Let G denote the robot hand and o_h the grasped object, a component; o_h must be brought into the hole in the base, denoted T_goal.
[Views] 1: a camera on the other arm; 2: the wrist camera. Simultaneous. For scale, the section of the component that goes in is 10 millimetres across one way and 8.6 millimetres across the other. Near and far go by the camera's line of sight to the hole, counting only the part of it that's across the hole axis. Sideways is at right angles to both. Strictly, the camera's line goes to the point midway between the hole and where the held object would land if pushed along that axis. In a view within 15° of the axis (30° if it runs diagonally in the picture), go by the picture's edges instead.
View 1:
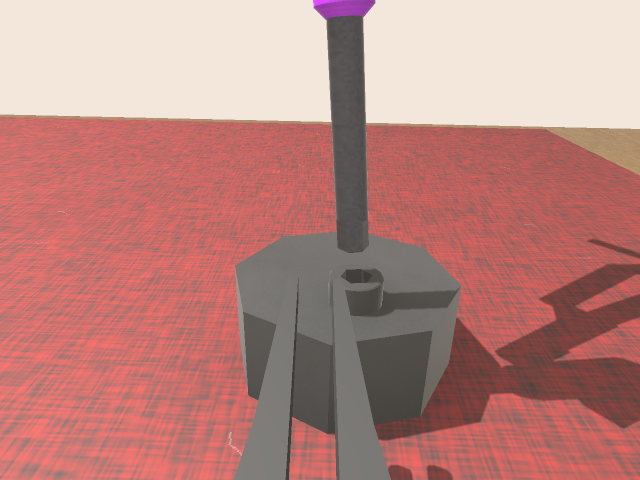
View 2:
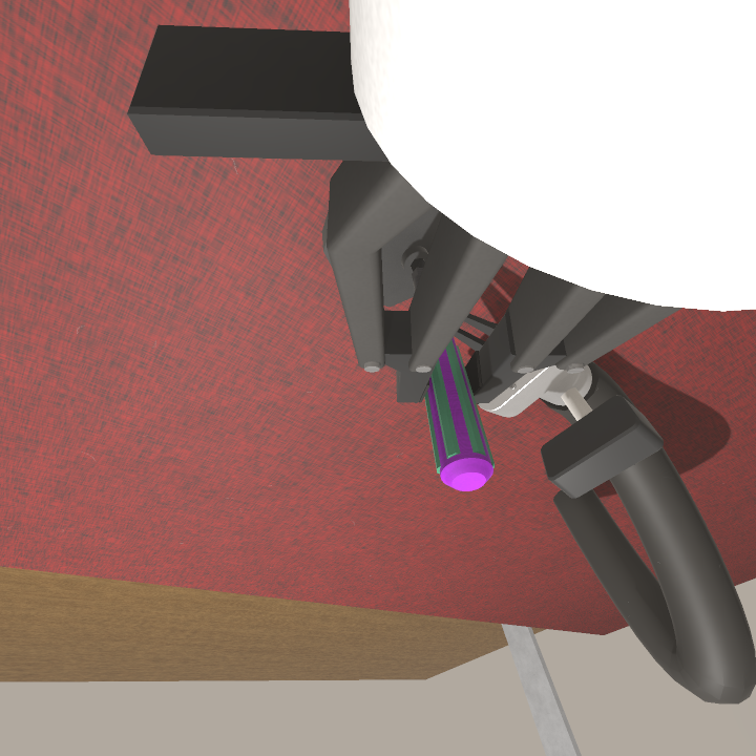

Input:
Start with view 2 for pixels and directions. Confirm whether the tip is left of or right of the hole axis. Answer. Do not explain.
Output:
Left

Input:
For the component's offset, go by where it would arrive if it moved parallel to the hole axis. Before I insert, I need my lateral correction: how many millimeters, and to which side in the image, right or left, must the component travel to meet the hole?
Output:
1.5 mm, right

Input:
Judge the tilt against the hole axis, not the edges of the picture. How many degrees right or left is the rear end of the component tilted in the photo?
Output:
6° left.

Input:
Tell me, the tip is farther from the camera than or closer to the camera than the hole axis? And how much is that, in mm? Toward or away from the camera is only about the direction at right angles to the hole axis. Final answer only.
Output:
Farther, 0.1 mm
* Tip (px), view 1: x=353, y=248
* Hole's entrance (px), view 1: x=356, y=275
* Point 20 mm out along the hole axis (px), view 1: x=359, y=218
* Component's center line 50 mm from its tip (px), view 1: x=347, y=81
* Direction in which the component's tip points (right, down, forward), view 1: [0.06, 0.94, 0.33]
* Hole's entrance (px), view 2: x=418, y=265
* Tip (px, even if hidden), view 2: x=419, y=273
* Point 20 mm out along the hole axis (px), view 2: x=426, y=280
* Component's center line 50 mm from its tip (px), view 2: x=430, y=319
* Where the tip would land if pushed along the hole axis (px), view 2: x=416, y=267
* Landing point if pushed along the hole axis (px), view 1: x=351, y=275
